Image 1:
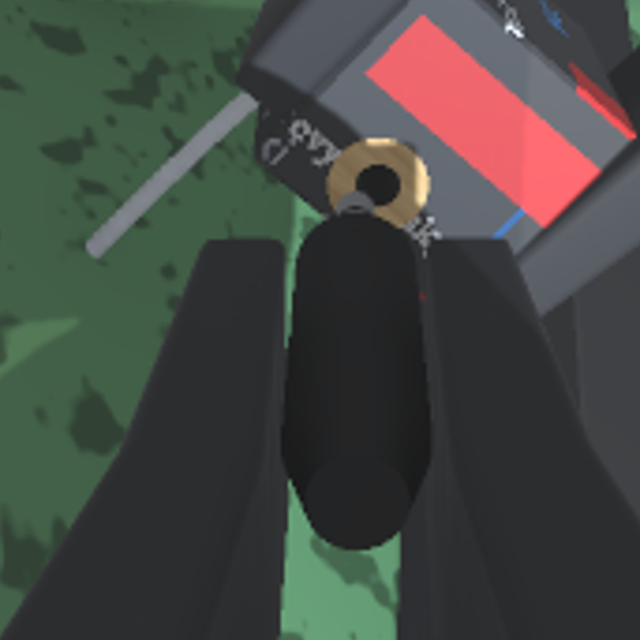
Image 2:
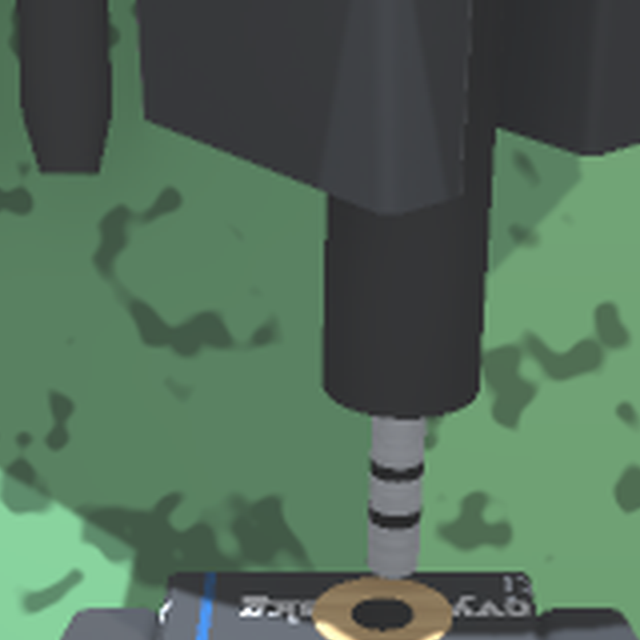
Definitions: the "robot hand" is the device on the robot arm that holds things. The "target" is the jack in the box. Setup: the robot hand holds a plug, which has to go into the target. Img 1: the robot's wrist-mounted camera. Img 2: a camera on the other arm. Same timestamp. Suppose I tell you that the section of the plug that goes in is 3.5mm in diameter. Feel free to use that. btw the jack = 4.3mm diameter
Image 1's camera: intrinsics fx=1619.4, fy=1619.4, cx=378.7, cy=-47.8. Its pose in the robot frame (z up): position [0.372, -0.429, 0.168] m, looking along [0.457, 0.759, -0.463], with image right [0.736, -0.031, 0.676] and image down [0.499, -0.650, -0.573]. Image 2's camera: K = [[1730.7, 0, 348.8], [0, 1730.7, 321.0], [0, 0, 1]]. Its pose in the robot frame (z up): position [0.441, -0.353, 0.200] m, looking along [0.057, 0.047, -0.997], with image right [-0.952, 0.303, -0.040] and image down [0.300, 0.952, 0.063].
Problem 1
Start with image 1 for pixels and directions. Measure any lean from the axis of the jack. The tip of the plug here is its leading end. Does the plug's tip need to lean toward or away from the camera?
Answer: It needs to lean toward the camera.
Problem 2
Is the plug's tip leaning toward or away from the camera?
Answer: It's leaning away from the camera.
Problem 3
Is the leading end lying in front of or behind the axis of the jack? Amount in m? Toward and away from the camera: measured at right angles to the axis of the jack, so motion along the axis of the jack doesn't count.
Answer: 0.0012 m behind
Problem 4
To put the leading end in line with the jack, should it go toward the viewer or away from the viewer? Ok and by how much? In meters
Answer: 0.0012 m toward
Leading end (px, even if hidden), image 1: [355, 207]
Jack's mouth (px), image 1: [377, 185]
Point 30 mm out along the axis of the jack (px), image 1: [387, 340]
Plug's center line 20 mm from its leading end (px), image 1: [355, 300]
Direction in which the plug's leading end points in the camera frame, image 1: [-0.02, -0.22, 0.98]
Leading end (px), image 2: [392, 570]
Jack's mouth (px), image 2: [382, 614]
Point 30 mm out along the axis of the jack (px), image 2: [386, 187]
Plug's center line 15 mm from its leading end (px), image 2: [401, 369]
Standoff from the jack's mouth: 0.0020 m
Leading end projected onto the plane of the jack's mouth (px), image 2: [392, 595]
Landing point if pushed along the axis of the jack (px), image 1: [355, 198]
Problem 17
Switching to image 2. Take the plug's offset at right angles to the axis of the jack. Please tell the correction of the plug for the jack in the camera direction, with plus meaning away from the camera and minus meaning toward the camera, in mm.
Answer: -2.4 mm
